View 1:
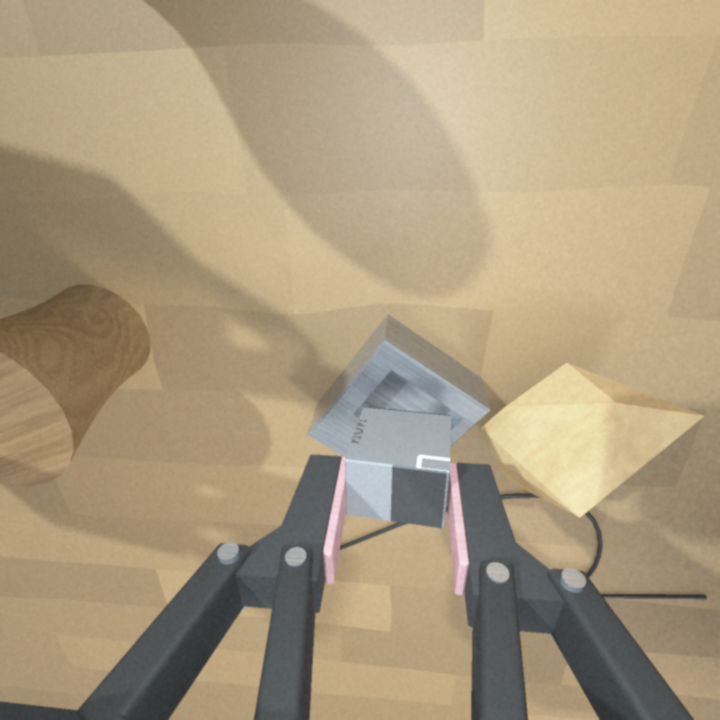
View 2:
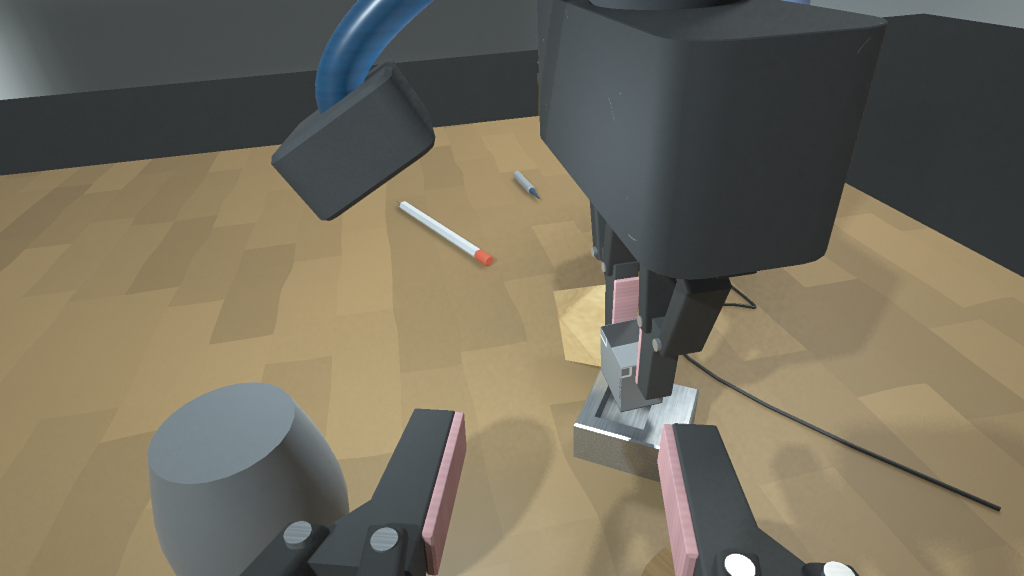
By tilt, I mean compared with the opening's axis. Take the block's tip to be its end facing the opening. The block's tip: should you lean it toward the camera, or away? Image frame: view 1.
toward

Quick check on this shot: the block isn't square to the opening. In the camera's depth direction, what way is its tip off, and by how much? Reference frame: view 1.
Away from the camera, 4°

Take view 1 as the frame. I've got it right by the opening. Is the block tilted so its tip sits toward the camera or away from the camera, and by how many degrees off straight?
Tip away from the camera, 4°

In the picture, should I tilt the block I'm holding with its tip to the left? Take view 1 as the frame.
Yes

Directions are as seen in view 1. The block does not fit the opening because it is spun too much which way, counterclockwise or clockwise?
counterclockwise

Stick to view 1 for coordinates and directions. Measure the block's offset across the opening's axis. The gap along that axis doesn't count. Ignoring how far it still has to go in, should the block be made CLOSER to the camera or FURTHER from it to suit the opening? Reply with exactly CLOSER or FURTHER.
CLOSER

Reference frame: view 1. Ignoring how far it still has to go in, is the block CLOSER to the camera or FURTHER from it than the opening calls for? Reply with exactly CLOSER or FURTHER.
FURTHER
